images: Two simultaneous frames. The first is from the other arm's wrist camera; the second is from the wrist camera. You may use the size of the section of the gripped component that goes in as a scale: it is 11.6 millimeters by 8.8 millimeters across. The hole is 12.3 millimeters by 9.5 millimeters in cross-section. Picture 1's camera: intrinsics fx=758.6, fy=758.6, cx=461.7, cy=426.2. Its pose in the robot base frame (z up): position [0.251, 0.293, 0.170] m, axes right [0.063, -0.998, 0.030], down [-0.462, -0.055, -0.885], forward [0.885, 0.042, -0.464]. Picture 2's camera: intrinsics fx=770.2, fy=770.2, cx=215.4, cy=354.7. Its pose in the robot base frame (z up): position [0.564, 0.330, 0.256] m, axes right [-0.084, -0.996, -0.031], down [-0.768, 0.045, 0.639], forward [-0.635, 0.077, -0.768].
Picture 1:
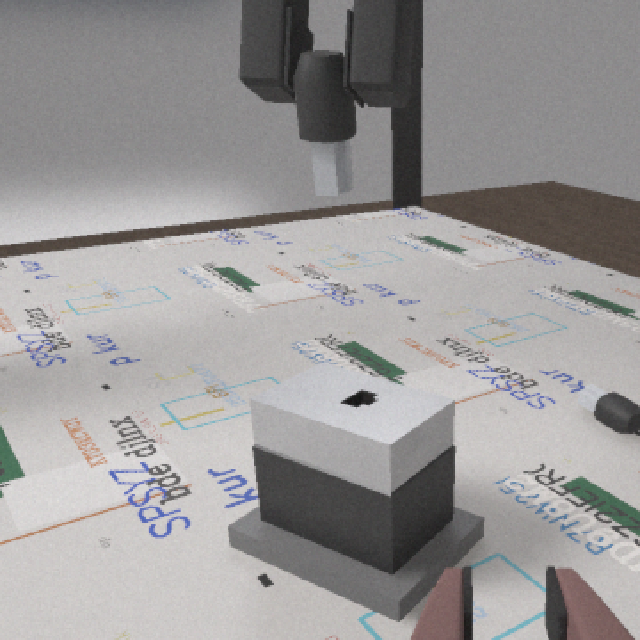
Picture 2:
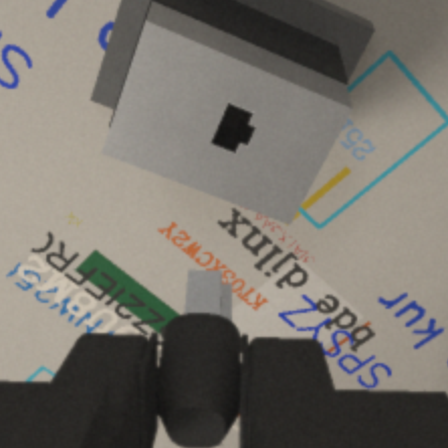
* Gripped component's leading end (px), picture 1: (332, 190)
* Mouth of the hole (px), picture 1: (359, 398)
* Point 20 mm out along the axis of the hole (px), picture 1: (357, 343)
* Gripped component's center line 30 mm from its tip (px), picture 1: (323, 77)
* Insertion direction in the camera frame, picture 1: [-0.03, 0.89, 0.46]
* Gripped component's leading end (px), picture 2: (205, 291)
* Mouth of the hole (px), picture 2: (231, 128)
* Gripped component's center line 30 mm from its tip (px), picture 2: (197, 402)
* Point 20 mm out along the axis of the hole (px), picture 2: (230, 161)
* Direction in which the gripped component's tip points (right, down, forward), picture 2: [0.03, -0.71, 0.70]
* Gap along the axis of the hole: 68.8 mm
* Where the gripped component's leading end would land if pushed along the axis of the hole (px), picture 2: (215, 146)
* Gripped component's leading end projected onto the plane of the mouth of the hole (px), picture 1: (343, 403)
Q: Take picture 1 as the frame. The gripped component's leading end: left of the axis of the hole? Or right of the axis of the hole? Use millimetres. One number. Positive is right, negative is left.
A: -5.6
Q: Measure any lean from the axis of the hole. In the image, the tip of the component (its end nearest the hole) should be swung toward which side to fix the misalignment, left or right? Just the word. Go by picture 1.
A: left
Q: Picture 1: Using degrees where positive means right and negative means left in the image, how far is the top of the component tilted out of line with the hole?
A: -1.7°
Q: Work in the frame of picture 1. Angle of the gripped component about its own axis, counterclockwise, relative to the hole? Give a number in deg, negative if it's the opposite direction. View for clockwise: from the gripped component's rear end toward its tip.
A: 22.0
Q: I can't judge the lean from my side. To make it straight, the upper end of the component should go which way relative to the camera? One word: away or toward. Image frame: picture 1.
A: away
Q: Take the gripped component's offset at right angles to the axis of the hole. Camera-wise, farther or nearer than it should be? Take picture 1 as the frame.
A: Nearer
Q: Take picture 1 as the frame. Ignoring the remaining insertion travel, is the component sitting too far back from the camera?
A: No.
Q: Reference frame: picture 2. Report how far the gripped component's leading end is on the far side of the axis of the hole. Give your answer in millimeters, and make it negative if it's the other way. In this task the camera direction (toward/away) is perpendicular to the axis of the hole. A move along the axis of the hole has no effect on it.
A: 5.3
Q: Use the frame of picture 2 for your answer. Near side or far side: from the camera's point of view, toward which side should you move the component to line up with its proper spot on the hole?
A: Near side
